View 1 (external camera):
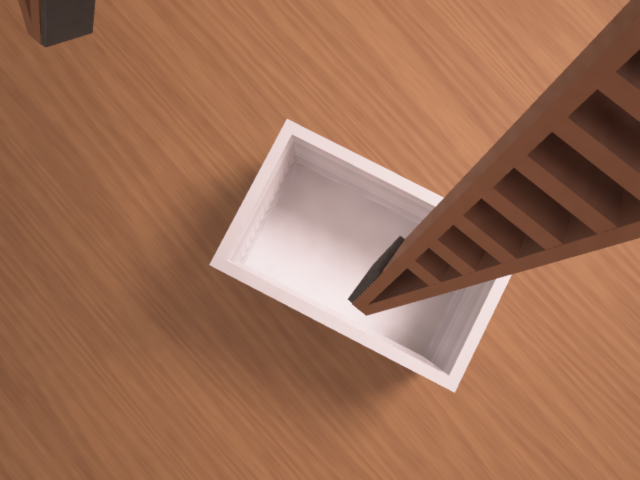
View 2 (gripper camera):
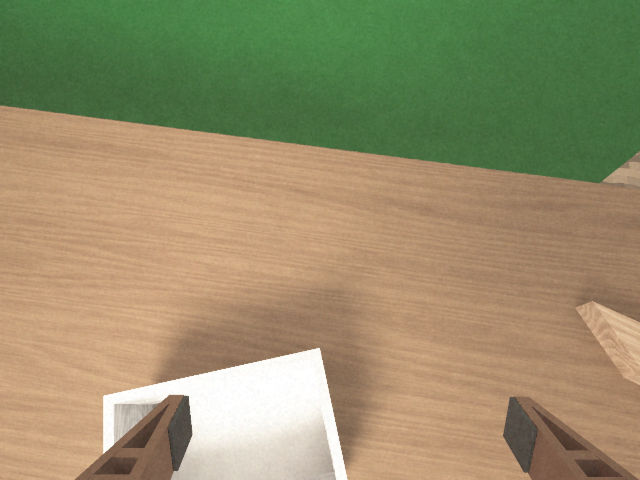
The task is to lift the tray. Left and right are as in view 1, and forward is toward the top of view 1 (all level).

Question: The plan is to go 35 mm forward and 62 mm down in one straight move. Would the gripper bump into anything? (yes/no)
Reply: yes
